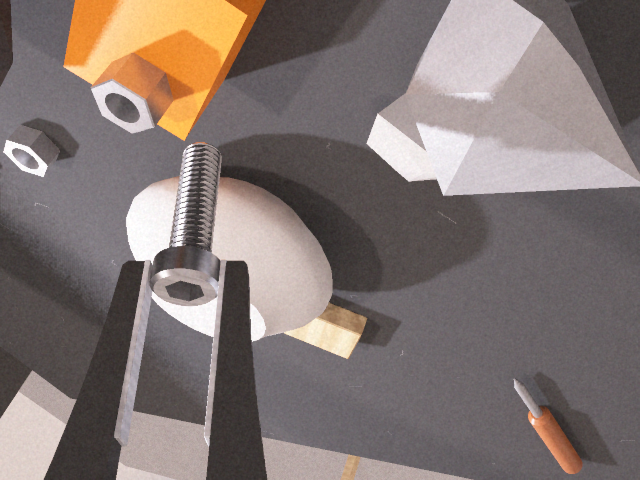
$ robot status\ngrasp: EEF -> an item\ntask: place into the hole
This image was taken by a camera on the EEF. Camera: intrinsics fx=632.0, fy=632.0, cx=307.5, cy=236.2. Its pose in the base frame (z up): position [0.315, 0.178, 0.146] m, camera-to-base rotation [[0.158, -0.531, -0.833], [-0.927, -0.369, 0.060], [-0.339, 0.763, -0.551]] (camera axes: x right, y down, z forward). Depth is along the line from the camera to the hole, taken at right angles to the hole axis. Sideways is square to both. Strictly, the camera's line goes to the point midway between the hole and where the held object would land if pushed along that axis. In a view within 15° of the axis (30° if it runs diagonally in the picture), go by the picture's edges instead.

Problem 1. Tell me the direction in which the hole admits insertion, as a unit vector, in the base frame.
[0.00, 0.00, -1.00]
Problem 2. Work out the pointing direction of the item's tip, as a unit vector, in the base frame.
[-0.05, 0.34, -0.94]
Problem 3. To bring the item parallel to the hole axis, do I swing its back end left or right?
left
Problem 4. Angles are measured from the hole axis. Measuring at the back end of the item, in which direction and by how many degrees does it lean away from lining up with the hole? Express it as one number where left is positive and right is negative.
-17°
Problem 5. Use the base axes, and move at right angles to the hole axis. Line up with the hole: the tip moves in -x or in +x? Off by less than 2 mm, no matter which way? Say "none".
-x
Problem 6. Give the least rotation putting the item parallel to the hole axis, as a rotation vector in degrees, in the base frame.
[-20, -3, 0]
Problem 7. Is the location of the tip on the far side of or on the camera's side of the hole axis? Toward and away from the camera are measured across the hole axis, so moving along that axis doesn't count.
camera's side
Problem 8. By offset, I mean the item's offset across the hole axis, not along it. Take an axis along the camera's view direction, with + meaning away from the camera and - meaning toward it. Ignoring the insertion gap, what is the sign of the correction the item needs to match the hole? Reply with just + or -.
+
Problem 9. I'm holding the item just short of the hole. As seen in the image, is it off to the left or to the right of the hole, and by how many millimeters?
To the right, 23.5 mm
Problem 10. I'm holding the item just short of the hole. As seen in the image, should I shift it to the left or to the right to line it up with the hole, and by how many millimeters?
To the left, 23.5 mm
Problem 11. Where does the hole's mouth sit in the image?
(122, 108)
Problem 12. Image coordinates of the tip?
(202, 154)
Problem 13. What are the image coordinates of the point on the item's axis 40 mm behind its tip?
(185, 289)
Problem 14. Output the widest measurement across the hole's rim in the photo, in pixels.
41 px
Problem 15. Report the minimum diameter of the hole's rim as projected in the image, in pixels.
22 px
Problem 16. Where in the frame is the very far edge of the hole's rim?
(117, 117)
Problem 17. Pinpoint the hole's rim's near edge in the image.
(127, 98)
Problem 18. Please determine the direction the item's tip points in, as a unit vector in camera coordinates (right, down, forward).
[0.00, -0.81, 0.58]
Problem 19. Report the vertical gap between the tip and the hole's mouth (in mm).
8.5 mm
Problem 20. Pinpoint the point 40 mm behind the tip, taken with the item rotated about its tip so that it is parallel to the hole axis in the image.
(124, 279)
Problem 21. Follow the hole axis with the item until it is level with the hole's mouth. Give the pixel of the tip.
(216, 132)
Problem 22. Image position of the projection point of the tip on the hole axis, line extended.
(106, 129)
